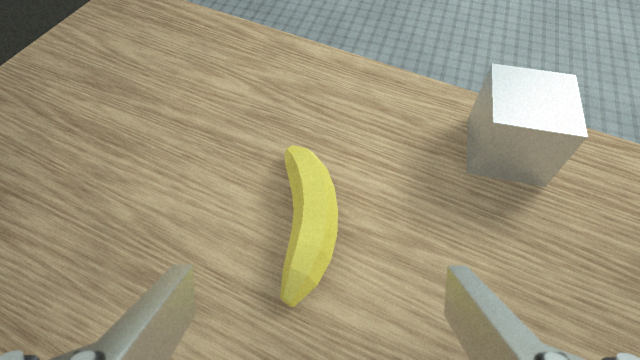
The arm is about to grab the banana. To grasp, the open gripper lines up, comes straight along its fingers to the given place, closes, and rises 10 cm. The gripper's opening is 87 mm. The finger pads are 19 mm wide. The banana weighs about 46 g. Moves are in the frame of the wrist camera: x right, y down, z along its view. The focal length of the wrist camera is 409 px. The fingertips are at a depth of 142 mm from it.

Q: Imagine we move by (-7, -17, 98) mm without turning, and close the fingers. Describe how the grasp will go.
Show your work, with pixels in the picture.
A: Open fingertips: (234, 215) and (382, 215)
Their height above the table: 35 mm
Way in: clear.
Between the pads: nothing. They close 5 mm short of it.
Answer: The fingers miss it, and close on air.

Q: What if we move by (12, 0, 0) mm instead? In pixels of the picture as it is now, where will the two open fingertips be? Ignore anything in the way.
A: (230, 290) and (481, 291)

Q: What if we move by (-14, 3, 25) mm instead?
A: (178, 281) and (391, 282)
